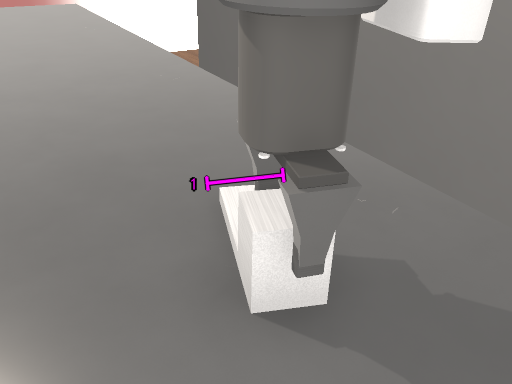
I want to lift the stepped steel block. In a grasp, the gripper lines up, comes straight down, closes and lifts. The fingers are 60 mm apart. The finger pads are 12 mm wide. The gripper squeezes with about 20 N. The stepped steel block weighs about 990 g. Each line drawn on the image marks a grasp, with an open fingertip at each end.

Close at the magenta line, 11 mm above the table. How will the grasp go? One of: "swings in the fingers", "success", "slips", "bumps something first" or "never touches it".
never touches it
